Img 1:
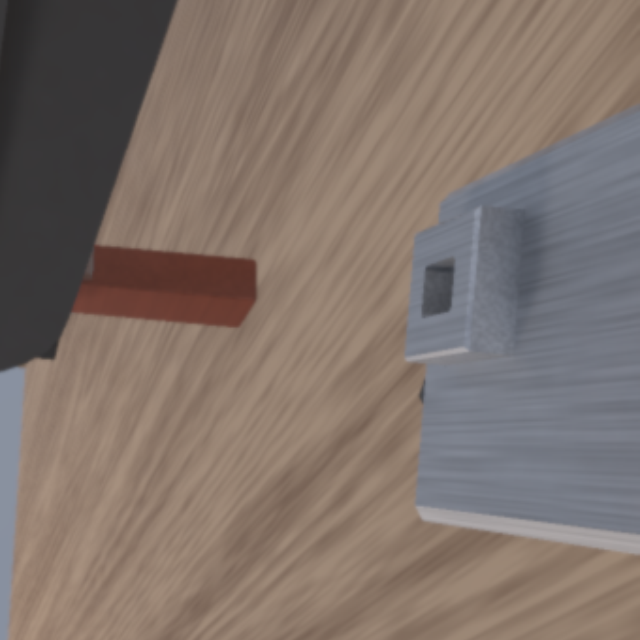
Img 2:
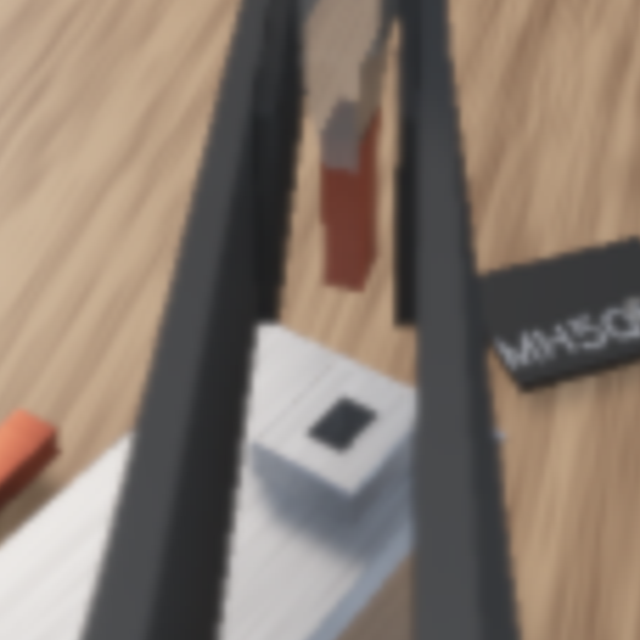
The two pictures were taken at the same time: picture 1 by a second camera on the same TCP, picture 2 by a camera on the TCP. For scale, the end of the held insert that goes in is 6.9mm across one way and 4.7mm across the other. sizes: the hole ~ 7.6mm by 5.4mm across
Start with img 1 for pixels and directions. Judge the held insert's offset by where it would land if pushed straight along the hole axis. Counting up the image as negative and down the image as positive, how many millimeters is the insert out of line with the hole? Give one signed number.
+2 mm
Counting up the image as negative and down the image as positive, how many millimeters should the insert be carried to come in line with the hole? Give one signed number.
-2 mm
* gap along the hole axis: 17 mm
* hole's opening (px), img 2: (342, 424)
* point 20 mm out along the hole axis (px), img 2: (342, 278)
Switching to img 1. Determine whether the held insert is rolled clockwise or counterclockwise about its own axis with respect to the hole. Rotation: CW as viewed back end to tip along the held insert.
counterclockwise
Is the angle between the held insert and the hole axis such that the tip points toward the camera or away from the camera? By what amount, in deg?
0.0°
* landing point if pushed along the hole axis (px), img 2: (350, 395)
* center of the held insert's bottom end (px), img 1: (247, 294)
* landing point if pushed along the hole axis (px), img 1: (420, 310)
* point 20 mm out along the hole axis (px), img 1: (234, 269)
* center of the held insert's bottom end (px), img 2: (350, 270)
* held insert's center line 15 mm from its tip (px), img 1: (100, 280)
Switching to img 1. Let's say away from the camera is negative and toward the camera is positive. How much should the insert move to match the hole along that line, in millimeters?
+4 mm
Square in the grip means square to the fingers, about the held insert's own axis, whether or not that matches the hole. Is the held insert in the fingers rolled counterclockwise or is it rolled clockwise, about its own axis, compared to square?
clockwise
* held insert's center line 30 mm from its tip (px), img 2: (351, 32)
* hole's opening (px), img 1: (437, 287)
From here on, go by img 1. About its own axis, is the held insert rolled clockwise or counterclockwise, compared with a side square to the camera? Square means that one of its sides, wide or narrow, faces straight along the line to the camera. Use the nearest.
counterclockwise
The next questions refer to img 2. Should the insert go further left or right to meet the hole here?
left
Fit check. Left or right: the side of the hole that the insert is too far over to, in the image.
Right
